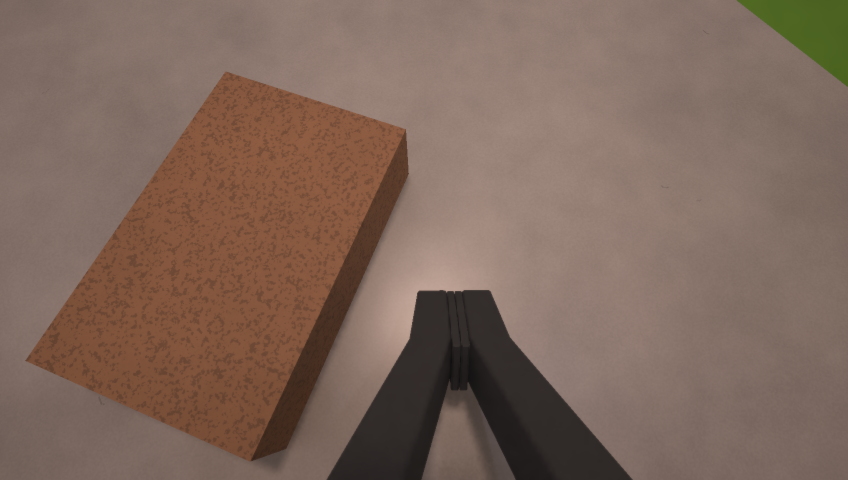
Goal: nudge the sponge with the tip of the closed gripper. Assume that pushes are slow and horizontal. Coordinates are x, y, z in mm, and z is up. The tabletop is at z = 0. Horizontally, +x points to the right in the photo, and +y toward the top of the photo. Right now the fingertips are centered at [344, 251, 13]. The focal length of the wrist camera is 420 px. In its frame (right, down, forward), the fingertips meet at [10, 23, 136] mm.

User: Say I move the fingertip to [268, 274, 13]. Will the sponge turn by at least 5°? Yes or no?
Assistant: No

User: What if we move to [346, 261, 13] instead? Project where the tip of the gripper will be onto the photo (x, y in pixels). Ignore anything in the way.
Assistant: [458, 281]

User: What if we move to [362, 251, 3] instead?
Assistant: [504, 316]
